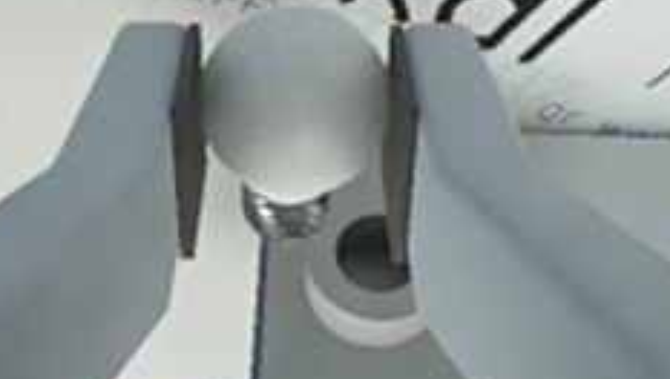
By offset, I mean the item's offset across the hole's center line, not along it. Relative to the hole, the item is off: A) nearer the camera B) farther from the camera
B

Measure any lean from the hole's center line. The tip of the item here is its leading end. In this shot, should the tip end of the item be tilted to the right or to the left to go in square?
It should be tilted to the right.

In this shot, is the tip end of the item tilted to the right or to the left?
It's tilted to the left.

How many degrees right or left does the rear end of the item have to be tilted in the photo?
3° left.

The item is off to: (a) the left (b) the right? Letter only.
a

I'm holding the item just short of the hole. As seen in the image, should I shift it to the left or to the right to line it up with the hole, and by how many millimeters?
To the right, 13.4 mm
